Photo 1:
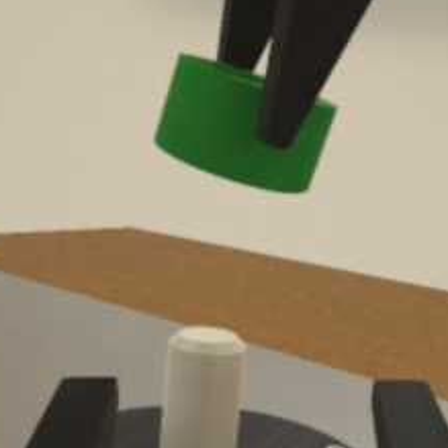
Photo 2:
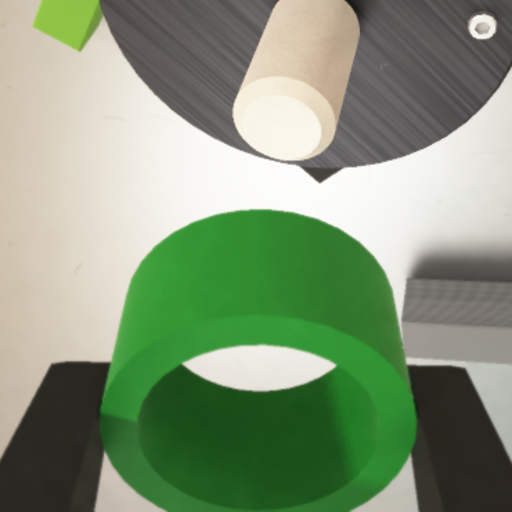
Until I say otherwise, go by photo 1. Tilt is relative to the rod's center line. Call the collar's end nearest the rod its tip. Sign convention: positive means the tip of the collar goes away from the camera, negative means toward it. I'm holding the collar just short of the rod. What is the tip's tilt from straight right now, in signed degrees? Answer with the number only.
9

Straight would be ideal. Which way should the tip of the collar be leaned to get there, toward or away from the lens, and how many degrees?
Toward the lens, 9°

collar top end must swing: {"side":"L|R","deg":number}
{"side":"L","deg":12}

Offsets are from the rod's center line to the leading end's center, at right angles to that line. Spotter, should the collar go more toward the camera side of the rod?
No

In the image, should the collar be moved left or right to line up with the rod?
Left
